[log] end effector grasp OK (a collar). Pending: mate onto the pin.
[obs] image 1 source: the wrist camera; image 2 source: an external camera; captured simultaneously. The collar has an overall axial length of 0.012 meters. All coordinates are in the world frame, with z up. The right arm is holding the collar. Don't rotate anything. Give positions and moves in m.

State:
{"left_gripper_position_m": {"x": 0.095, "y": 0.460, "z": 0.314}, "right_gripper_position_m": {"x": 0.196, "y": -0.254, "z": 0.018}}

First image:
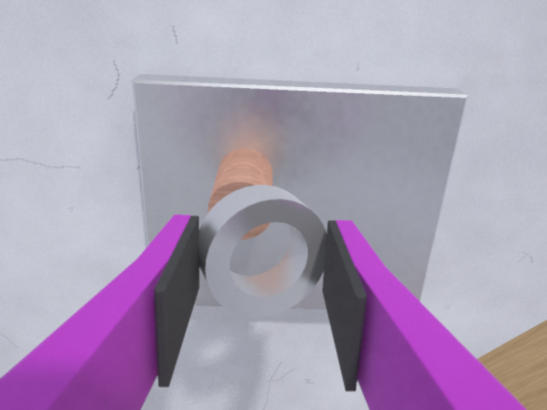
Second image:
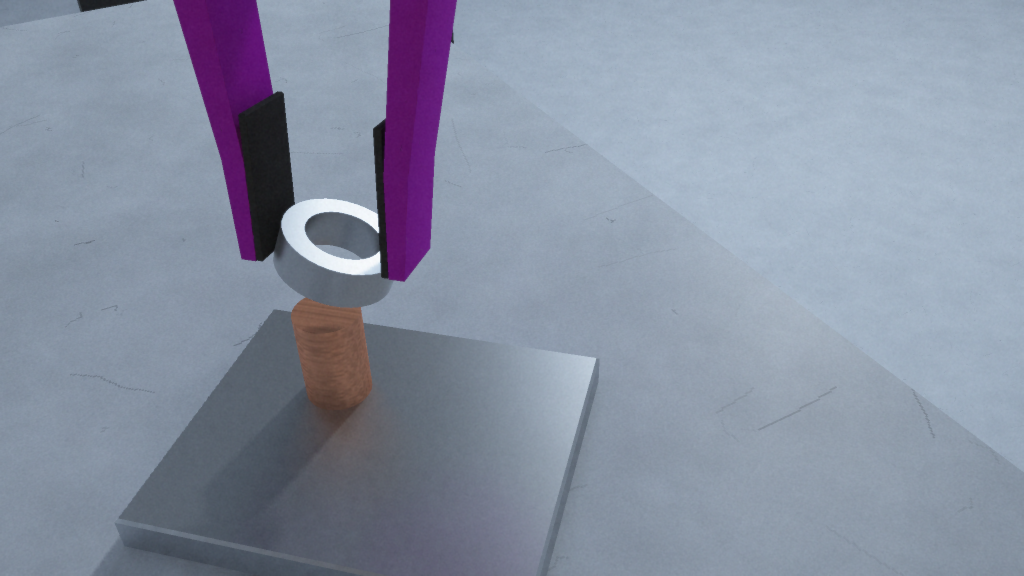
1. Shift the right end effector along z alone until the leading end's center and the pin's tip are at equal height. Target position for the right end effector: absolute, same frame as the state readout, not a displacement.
{"x": 0.196, "y": -0.254, "z": 0.001}
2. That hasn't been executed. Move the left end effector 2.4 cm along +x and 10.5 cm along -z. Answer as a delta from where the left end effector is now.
{"x": 0.024, "y": 0.000, "z": -0.105}
